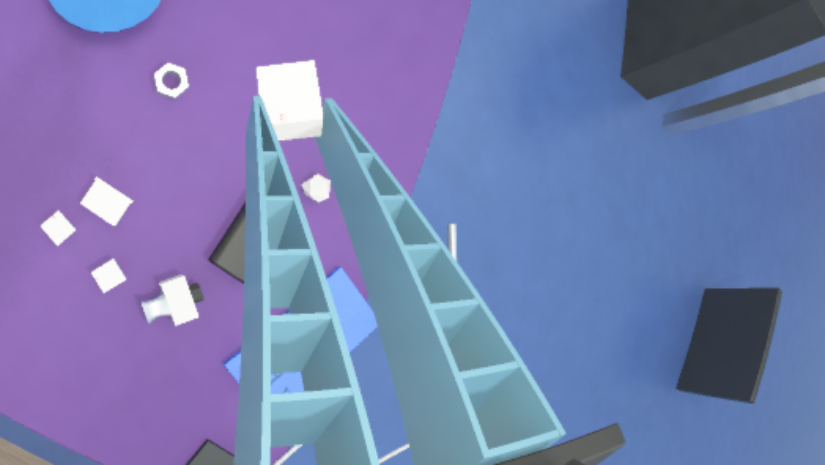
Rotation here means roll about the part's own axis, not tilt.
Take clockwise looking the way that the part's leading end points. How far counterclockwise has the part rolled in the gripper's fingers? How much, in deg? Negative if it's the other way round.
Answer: +18

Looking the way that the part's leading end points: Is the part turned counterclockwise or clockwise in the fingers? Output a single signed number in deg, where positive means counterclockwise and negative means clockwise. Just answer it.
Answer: +18

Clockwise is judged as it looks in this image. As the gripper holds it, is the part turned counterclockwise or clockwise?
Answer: Counterclockwise

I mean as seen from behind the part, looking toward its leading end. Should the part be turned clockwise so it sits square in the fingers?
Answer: Yes
